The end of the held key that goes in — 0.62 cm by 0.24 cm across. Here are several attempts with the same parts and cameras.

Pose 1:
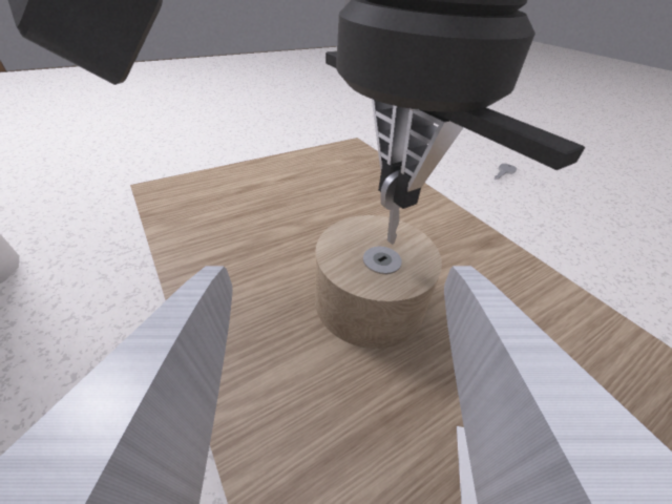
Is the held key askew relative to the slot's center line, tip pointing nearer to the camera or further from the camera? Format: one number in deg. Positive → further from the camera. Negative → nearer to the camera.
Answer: +6
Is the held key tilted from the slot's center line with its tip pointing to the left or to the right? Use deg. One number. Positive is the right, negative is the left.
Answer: +4
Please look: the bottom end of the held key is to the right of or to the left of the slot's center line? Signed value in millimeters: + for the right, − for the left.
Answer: +4
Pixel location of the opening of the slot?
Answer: (382, 259)
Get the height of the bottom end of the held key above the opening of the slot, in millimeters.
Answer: 16

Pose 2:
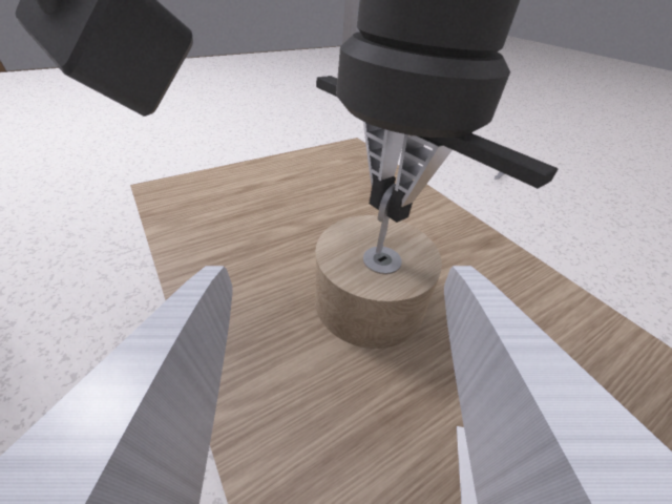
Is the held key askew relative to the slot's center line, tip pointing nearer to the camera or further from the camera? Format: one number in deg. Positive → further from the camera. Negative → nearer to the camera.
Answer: +2
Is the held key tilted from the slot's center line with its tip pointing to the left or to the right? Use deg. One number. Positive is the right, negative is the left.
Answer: -1
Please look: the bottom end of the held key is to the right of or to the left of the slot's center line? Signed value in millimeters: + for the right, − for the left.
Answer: -3
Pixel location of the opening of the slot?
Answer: (382, 259)
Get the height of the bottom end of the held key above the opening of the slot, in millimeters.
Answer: 2

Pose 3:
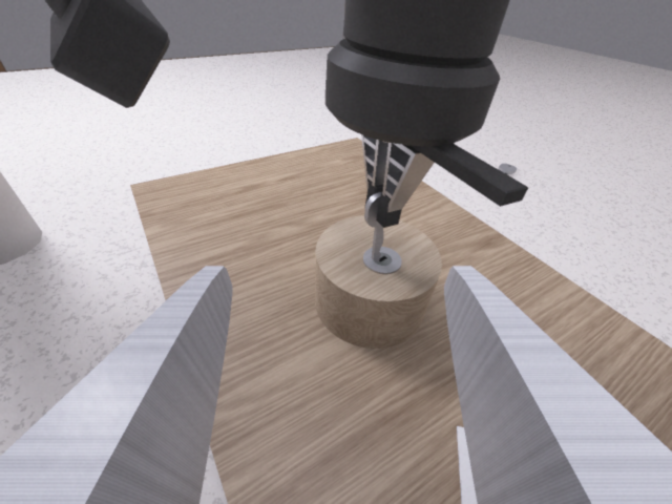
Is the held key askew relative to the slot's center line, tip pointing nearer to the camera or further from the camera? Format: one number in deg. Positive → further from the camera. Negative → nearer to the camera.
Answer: -1
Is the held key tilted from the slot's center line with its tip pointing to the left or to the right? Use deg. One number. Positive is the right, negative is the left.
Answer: +3
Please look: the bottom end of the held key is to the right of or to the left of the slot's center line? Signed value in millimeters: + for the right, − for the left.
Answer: -4
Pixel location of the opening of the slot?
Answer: (382, 259)
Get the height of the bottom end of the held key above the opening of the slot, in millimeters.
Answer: 0

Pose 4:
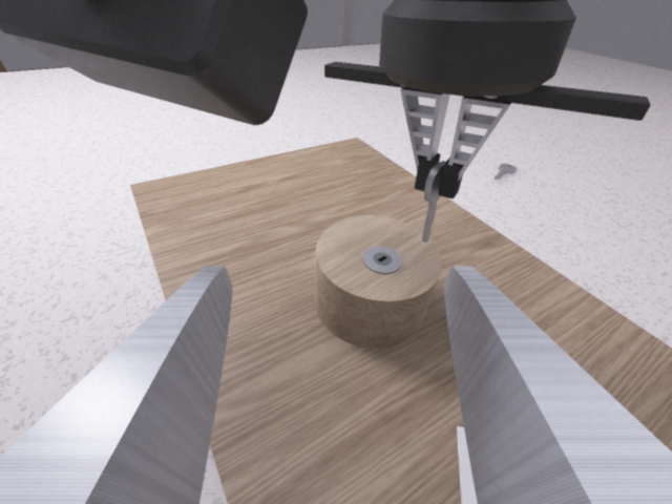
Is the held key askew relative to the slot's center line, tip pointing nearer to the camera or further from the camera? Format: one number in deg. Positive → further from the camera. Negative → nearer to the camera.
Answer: -2
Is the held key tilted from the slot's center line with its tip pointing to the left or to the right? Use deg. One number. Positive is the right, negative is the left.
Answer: +4
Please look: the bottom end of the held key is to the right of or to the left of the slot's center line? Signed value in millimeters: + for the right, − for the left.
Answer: +23
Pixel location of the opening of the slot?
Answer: (382, 259)
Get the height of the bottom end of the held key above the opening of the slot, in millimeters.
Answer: 18

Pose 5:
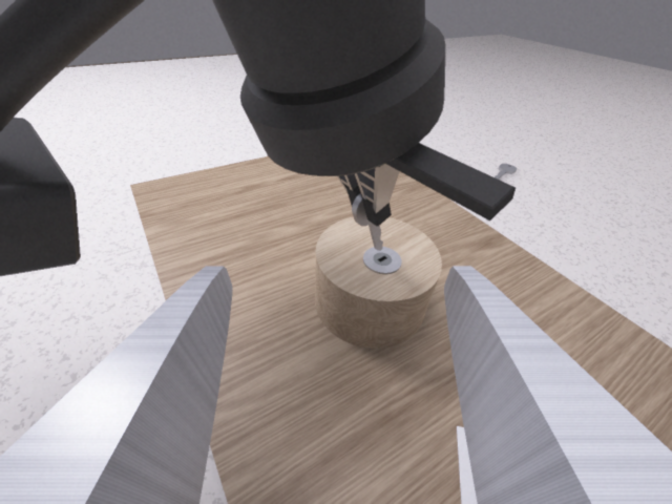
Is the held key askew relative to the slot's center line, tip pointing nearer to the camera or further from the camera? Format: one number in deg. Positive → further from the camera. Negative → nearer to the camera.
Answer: +17
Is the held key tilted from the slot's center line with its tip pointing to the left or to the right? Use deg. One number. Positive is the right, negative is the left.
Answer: +13
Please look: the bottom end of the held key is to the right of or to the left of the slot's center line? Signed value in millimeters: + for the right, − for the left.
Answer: -3
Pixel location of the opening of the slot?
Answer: (382, 259)
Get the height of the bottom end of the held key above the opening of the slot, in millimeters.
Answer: 12

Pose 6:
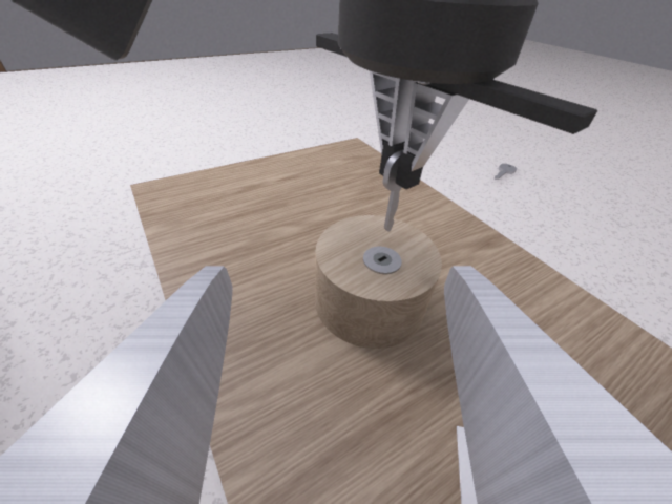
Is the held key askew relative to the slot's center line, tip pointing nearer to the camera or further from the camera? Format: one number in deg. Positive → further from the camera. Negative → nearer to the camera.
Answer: 0
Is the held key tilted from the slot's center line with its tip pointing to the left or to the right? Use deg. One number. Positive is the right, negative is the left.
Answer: 0
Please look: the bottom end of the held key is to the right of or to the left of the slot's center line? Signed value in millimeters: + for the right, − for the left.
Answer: 0
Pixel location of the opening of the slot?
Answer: (382, 259)
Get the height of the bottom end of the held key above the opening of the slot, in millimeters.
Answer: 23

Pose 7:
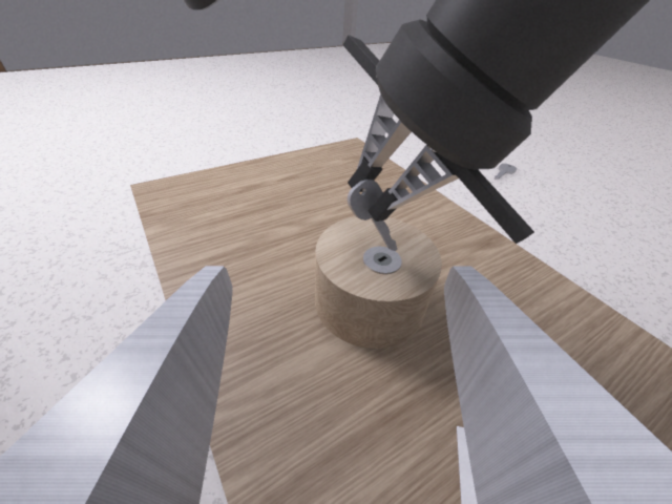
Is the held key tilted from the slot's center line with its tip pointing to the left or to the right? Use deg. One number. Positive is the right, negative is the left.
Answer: +34
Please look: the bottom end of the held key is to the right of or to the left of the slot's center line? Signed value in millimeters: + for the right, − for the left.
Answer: +7
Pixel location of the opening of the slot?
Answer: (382, 259)
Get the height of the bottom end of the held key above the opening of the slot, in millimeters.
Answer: 9

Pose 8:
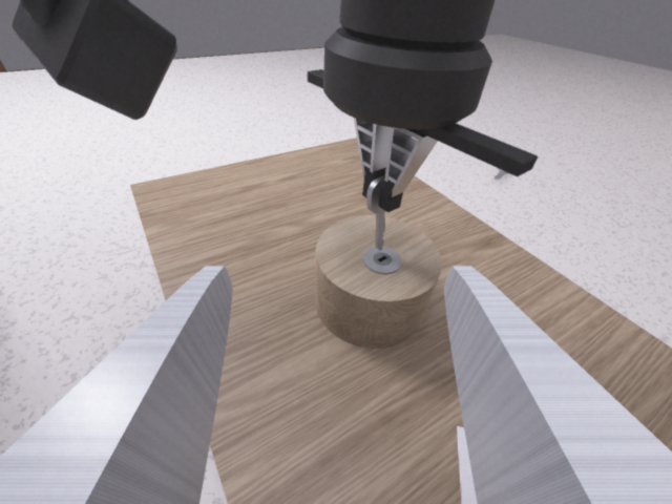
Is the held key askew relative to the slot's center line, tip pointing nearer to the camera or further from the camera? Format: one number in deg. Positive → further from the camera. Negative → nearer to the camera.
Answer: -3
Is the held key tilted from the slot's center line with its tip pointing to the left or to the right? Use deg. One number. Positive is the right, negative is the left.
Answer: +7
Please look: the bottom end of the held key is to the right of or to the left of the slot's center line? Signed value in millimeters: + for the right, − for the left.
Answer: -3
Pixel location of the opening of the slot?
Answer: (382, 259)
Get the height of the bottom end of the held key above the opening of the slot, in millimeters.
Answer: 4
